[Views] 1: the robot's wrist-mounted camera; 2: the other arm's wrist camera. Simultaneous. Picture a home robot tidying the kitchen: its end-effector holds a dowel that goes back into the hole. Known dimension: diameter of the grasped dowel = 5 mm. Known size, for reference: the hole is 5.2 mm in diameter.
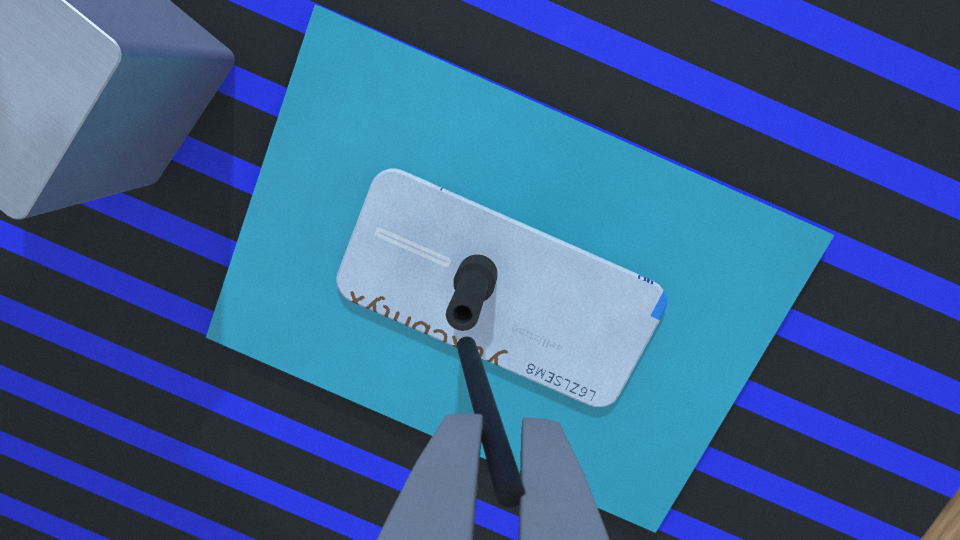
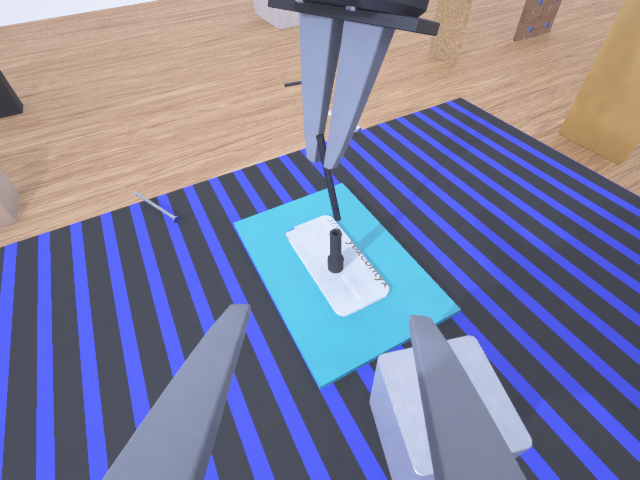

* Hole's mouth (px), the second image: [335, 232]
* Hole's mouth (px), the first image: [462, 315]
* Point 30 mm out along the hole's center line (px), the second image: [335, 202]
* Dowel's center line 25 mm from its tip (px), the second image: [331, 190]
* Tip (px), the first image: [466, 345]
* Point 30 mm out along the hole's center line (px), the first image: [445, 358]

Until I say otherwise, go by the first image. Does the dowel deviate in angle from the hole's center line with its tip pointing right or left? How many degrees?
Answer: 13 degrees left

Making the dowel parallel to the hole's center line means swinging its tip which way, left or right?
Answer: Right
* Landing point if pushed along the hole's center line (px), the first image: [470, 333]

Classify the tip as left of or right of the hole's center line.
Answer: Right

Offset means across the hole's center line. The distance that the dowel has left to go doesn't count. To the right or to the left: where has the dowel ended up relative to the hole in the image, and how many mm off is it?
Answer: To the right, 3.7 mm
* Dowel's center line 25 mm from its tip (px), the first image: [479, 388]

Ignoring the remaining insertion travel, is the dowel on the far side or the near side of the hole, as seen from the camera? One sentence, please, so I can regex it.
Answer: It is on the far side.
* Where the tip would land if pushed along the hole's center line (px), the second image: [337, 227]
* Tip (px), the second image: [337, 219]

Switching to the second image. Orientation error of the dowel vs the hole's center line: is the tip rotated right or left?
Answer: Right
